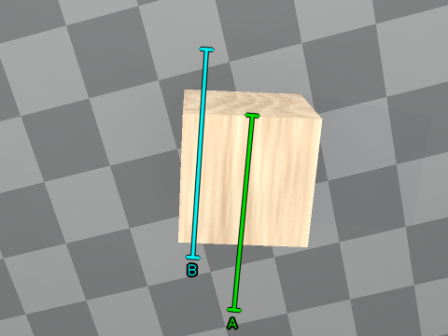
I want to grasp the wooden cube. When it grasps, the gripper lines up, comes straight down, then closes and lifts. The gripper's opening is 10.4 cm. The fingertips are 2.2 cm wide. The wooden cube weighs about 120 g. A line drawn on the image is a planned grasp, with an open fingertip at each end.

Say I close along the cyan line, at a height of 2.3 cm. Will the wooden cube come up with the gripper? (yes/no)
yes
